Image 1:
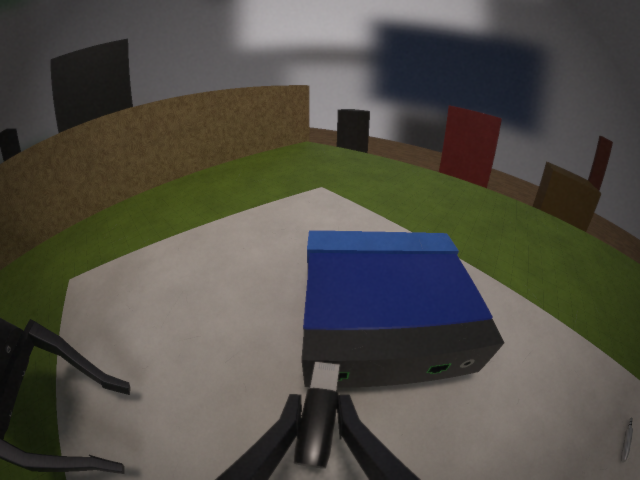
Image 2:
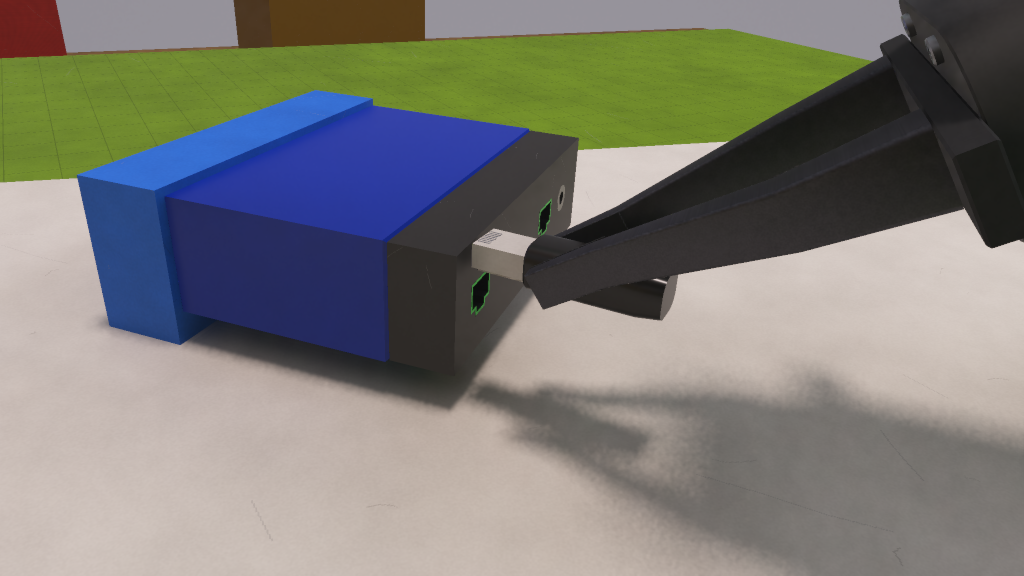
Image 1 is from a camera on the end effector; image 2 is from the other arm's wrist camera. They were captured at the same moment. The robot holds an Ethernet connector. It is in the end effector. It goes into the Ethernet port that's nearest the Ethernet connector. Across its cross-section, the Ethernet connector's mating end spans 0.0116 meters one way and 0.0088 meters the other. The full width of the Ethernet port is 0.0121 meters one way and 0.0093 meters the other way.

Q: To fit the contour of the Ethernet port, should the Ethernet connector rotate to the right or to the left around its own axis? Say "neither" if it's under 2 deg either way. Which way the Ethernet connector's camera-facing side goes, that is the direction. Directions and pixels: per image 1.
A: neither
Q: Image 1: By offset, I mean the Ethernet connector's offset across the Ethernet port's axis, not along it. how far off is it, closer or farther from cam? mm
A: closer, 15.4 mm
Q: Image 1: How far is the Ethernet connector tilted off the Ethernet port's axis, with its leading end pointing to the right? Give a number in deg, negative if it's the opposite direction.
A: 7
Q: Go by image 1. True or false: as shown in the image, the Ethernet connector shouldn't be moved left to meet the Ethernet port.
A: True
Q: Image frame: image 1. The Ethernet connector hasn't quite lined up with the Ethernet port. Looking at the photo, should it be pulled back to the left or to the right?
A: It should be pulled back to the right.
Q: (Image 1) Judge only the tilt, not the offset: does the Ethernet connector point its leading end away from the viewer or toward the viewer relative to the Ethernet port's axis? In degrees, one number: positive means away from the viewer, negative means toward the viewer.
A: 1
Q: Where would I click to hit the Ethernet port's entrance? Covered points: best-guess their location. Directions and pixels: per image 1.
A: (336, 375)
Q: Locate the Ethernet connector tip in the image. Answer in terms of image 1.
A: (327, 366)
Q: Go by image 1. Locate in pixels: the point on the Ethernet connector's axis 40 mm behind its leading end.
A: (313, 444)
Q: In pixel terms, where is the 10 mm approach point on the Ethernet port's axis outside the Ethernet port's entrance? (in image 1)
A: (336, 392)
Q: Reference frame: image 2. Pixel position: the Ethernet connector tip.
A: (482, 247)
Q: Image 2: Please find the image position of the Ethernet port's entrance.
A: (480, 289)
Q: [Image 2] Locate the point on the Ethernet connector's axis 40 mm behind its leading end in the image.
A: (628, 284)
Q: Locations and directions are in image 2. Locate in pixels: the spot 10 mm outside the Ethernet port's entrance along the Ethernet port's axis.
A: (515, 297)
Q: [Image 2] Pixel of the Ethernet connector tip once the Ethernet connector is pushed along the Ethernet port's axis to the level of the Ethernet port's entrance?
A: (475, 246)
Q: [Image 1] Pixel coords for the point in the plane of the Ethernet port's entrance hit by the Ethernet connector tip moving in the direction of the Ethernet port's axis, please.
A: (327, 362)
